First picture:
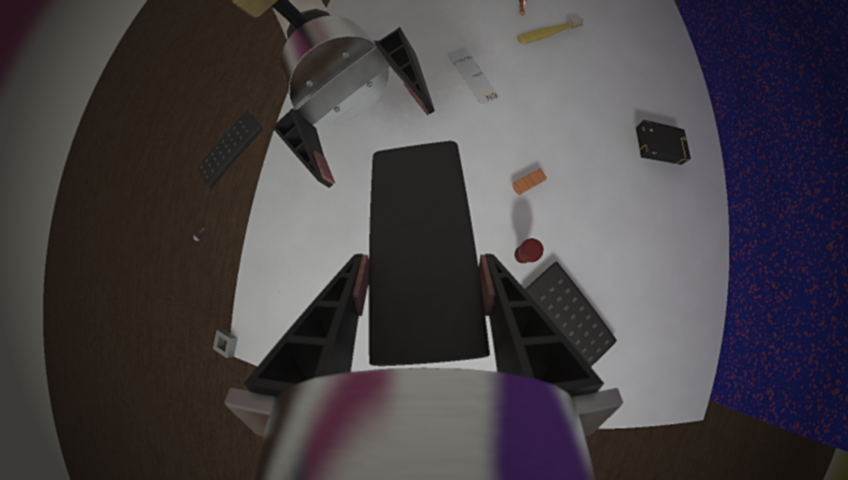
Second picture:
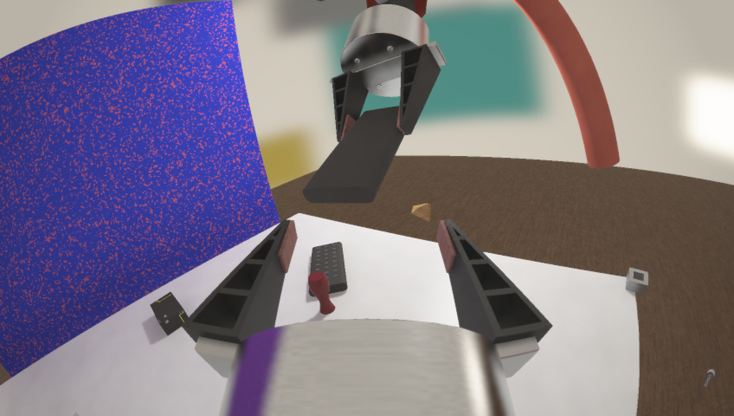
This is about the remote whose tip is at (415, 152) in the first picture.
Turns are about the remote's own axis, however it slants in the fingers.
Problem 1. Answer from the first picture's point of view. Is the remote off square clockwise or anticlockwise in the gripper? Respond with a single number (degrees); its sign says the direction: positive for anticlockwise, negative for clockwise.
+8
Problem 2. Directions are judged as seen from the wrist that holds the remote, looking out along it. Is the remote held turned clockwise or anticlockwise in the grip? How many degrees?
8 degrees anticlockwise
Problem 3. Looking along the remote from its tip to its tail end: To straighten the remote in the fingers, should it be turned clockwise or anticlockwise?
anticlockwise
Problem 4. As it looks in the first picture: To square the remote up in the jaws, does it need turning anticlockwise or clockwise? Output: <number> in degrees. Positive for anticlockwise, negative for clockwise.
-8
